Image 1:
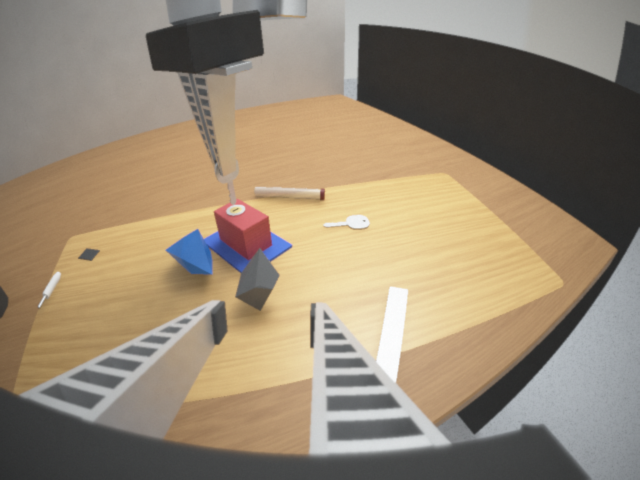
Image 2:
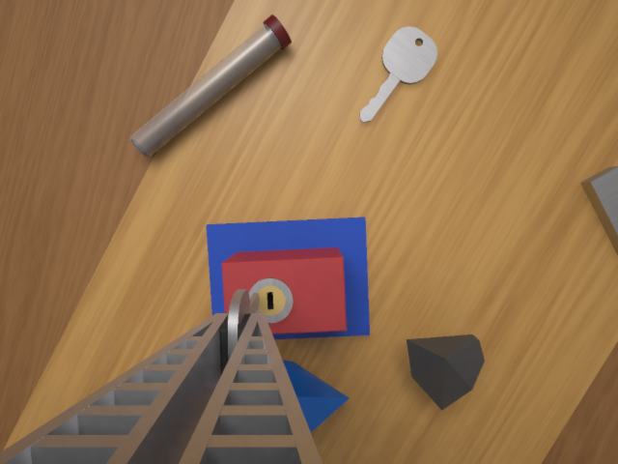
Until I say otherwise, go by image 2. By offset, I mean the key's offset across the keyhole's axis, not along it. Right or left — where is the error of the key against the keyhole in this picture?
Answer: Left
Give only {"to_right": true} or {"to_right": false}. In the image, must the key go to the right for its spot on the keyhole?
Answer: {"to_right": true}
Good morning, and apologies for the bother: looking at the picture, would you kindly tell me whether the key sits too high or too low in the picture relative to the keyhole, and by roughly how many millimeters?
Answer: Too high, by 1 mm
